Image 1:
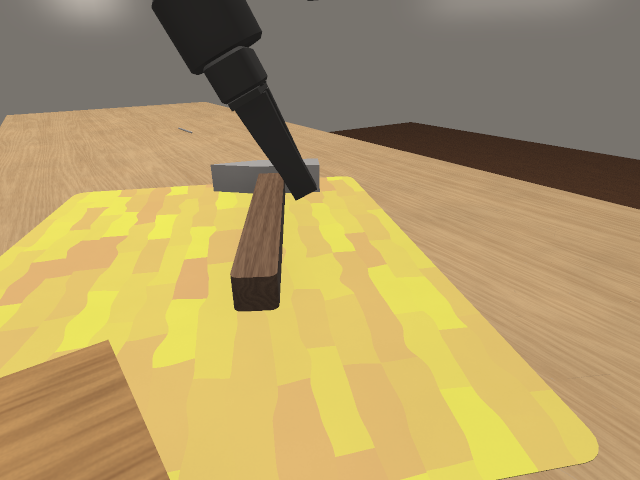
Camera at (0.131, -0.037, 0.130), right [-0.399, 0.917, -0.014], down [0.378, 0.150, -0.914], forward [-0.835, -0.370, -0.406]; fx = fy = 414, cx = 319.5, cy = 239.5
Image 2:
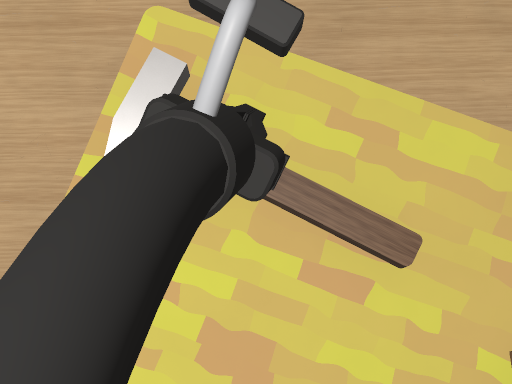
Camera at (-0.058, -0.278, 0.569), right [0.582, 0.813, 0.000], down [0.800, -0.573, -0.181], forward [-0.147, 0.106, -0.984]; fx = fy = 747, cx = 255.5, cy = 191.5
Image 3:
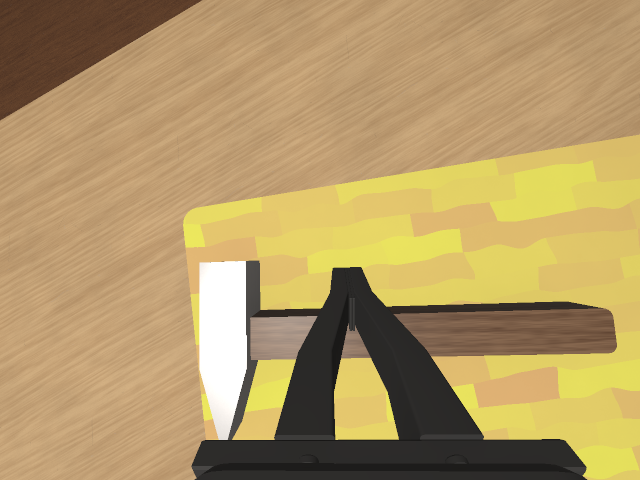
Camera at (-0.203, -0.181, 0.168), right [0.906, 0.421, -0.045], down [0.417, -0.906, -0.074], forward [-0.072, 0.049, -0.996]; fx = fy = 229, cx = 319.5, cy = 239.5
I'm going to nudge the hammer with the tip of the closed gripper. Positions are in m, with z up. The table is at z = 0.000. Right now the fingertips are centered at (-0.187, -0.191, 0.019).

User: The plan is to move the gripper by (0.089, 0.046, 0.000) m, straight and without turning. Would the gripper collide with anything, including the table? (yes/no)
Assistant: no

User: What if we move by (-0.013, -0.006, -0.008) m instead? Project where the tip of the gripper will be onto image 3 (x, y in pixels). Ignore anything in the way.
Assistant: (324, 280)
